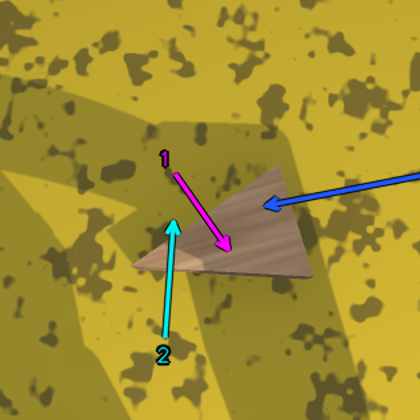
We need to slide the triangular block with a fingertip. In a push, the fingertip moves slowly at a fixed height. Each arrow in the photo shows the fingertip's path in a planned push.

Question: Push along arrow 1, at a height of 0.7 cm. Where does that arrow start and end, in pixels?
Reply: From [176, 174] to [228, 249]

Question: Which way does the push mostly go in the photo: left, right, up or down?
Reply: down

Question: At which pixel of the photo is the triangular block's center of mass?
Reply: [240, 237]

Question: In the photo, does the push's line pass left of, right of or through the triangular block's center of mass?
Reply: Left of it

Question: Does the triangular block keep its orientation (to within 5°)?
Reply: No
